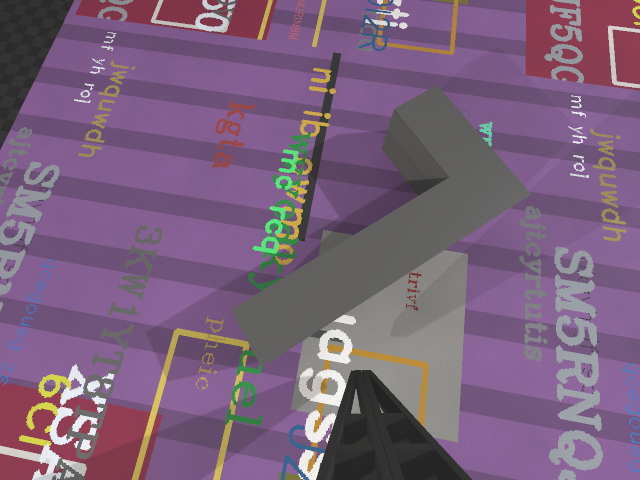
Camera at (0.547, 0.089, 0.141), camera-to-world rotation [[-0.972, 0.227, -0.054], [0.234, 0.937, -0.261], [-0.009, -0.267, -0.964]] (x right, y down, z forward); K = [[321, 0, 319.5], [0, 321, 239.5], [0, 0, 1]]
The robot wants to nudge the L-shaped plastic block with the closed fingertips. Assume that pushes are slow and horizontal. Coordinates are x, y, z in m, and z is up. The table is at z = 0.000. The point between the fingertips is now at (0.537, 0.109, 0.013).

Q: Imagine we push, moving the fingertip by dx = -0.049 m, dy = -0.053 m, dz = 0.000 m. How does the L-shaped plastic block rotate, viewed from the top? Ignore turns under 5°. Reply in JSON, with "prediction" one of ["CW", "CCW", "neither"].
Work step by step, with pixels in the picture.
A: The push goes from (361, 376) to (440, 216).
In the picture, it goes mostly up.
The center of mass is at (393, 230).
The push's line passes right of the center of mass.
Pushing up, right of the center of mass, turns it counterclockwise.
Answer: {"prediction": "CCW"}
